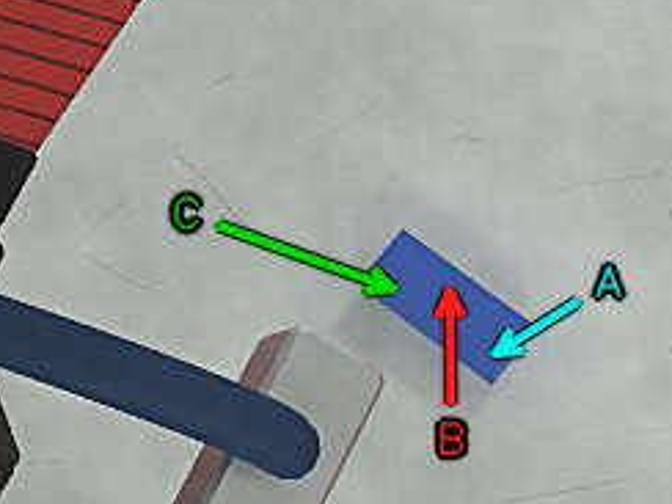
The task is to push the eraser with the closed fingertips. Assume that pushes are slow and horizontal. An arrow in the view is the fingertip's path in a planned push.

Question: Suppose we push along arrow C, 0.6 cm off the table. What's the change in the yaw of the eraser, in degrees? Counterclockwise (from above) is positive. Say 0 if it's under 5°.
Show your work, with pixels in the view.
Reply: The push goes from (220, 226) to (392, 288).
In the view, it goes mostly right.
The center of mass is at (447, 306).
The push's line passes through the center of mass.
Pushing right, through the center of mass, slides it with almost no turn.
Answer: 0
